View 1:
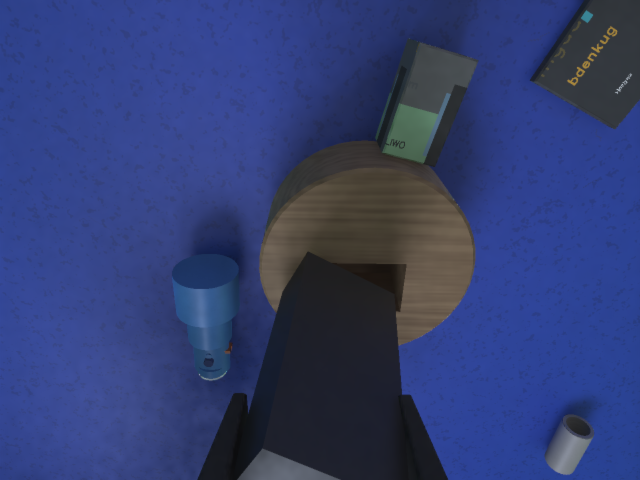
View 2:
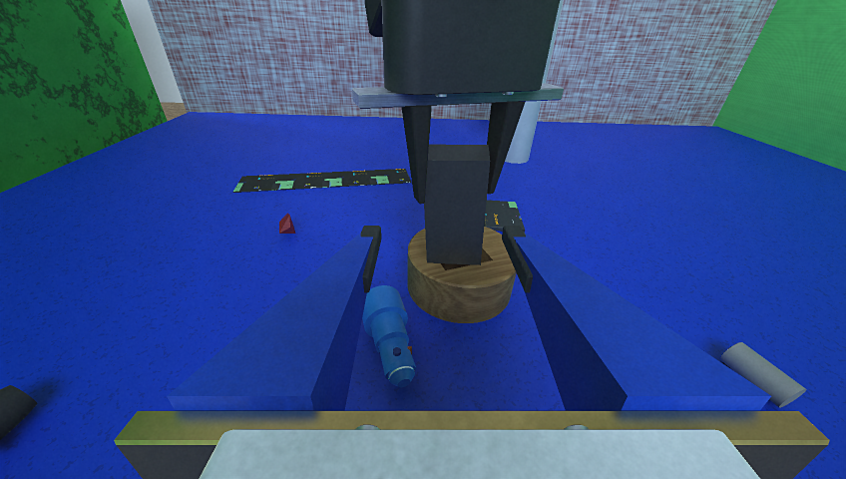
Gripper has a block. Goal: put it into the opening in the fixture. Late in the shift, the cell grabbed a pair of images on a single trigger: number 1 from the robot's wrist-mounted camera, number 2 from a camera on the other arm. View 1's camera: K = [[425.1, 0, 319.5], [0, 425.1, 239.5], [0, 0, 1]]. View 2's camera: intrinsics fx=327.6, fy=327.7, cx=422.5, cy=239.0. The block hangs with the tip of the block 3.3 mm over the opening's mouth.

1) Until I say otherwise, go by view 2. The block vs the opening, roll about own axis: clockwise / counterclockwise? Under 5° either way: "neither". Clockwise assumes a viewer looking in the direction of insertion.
clockwise
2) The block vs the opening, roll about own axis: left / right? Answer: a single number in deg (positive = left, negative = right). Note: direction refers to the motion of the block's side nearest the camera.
+26.9
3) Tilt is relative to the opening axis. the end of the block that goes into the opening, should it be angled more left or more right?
left
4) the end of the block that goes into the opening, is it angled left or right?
right
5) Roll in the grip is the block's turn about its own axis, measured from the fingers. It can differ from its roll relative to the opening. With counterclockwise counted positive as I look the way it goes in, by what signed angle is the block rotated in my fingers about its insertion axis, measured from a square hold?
-26.8°
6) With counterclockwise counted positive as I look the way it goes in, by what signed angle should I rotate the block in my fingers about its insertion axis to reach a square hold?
26.8°
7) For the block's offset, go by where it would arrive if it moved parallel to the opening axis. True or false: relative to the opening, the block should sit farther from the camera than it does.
True
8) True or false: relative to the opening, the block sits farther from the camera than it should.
False
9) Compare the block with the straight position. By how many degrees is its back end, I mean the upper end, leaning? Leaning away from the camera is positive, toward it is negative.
-5.3°
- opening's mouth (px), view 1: (355, 288)
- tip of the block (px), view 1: (337, 292)
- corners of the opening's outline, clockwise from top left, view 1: (307, 262), (406, 264), (400, 311), (306, 310)
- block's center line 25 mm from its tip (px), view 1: (332, 343)
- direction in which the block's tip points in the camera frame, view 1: [0.10, -0.52, 0.85]
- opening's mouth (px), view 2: (462, 255)
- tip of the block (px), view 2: (454, 253)
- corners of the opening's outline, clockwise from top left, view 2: (432, 251), (477, 243), (493, 260), (445, 270)
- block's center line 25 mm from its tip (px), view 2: (454, 223)
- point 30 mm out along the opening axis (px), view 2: (467, 217)
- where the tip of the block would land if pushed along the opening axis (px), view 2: (453, 257)
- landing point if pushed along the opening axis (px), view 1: (337, 287)
